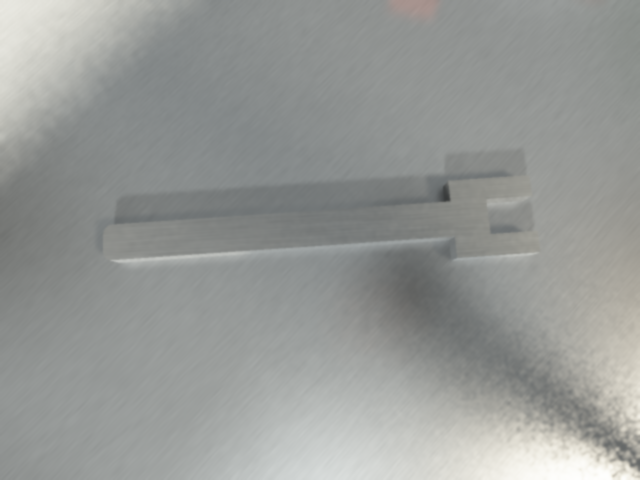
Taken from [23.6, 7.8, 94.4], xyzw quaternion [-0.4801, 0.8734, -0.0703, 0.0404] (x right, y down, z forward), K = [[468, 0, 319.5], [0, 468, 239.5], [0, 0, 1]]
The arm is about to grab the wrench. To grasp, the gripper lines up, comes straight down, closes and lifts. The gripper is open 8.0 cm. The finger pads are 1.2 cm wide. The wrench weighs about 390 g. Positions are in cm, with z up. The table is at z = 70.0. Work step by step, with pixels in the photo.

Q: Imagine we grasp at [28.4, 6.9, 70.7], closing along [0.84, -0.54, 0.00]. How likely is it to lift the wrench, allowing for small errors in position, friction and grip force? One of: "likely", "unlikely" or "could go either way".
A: Open fingertips: [285, 307] and [287, 154]
Their height above the table: 0.7 cm
Way in: clear.
The fingers overlap it by 0.3 cm from their tips.
Width at the pads: 1.8 cm
Once gripped, the pads press on it head-on.
Weight: about 390 g
Center of mass: [339, 228], 2.7 cm horizontally from the middle of where it's gripped
The pads can hold that.
Answer: likely
